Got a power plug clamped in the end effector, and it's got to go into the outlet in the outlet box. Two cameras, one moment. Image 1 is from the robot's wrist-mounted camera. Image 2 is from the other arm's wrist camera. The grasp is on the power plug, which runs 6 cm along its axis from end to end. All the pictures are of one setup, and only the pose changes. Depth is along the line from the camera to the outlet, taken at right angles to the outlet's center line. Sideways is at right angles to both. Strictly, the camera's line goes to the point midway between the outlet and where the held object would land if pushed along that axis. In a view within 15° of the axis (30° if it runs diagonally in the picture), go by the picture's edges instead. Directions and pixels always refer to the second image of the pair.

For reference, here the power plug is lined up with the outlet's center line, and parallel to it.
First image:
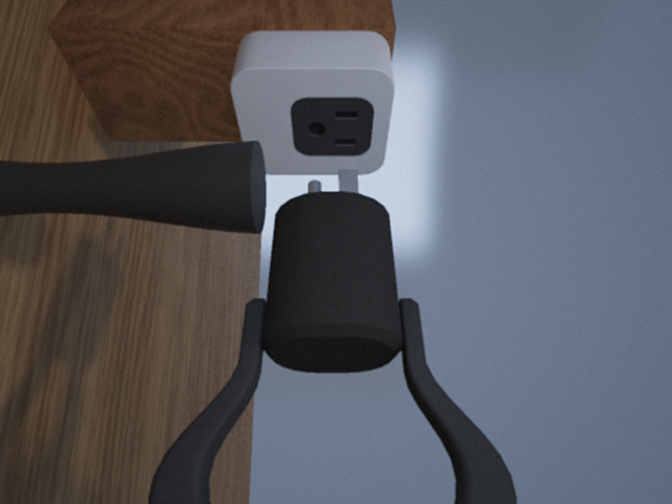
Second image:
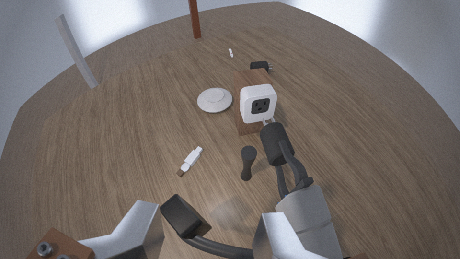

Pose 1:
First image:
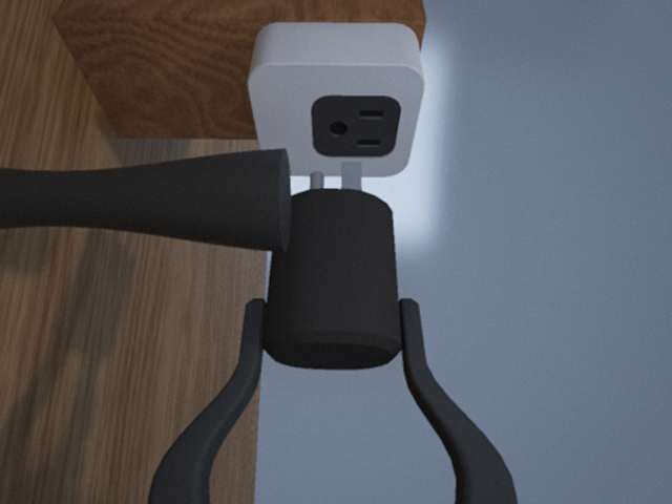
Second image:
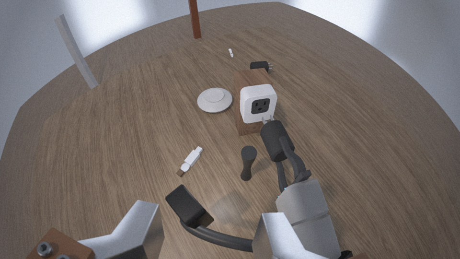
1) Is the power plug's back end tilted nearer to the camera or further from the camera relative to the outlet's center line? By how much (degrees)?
further, 2°
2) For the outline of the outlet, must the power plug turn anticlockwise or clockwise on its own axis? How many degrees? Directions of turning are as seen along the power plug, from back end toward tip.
0°
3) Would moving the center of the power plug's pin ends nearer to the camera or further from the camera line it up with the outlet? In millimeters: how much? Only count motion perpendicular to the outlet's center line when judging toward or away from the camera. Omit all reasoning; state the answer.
nearer, 7.1 mm
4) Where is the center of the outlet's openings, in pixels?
[260, 106]
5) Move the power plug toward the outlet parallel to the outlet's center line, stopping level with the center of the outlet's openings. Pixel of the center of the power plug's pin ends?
[261, 109]
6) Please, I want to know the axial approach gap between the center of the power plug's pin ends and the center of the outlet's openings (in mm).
19.6 mm
